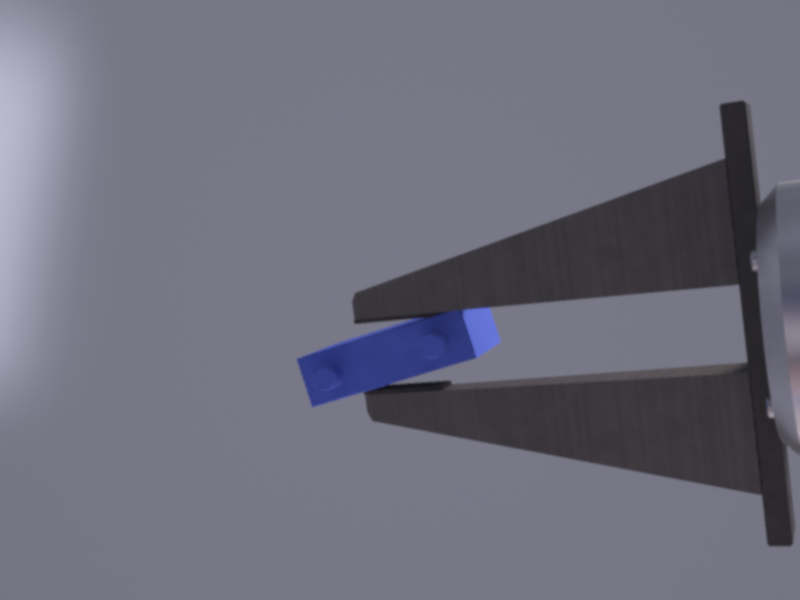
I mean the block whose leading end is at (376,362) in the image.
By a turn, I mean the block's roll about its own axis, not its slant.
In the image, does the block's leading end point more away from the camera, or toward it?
Toward
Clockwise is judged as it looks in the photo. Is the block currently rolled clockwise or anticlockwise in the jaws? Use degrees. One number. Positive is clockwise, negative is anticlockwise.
-11
